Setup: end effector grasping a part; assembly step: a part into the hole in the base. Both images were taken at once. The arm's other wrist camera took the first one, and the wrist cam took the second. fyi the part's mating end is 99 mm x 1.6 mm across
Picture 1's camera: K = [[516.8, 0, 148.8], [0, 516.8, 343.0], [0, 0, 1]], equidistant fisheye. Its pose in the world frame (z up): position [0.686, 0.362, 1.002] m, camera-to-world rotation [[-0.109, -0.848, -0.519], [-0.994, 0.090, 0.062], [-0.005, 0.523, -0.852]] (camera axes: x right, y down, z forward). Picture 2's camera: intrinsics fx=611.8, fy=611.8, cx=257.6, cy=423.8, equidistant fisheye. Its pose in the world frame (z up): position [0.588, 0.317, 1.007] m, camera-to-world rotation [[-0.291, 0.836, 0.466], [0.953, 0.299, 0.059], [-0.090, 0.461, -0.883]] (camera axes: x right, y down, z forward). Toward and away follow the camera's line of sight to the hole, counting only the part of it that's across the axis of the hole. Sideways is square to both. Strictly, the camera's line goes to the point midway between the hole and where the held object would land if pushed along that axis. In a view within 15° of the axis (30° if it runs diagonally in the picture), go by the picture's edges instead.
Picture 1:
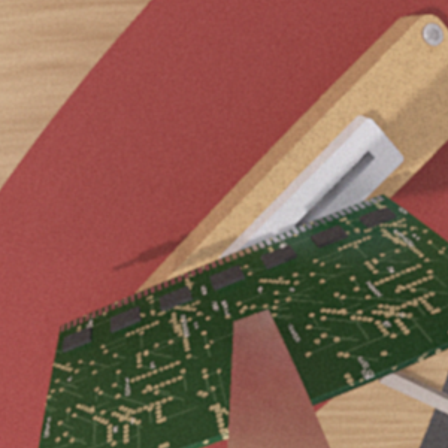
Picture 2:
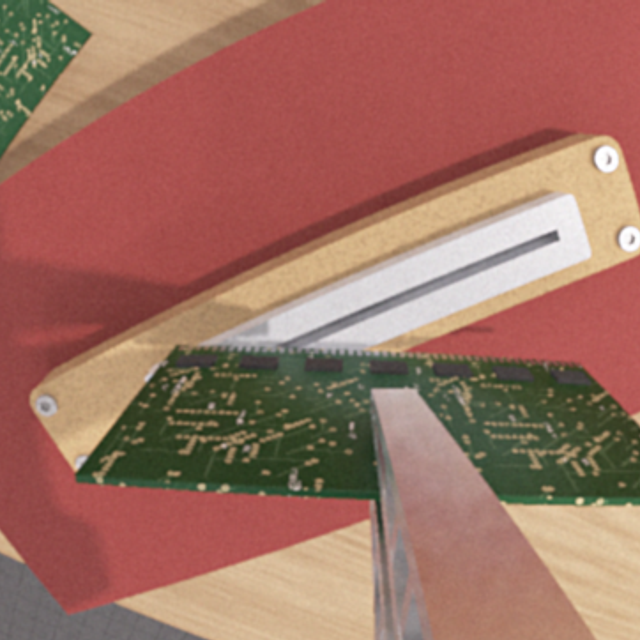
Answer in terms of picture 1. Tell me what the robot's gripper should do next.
Swing the part's back end 2.1° to the left and 2.4° toward the viewer, pivoting on its leading end. Twist it 25.8° anticlockwise, as seen from its back end. Shift the part 4.5 mm to the right and 9.1 mm away from the viewer. Then push it straight in.
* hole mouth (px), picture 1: (246, 279)
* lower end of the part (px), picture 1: (221, 260)
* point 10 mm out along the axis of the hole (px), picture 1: (252, 295)
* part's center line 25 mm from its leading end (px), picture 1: (239, 303)
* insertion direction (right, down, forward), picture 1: [0.01, -0.52, 0.85]
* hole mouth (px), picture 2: (365, 313)
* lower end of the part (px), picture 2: (382, 353)
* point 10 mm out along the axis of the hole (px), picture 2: (369, 327)
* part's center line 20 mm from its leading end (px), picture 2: (388, 384)
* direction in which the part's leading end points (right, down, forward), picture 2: [0.12, -0.42, 0.90]
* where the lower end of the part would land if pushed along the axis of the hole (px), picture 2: (381, 351)
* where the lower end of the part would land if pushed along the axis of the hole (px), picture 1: (221, 257)
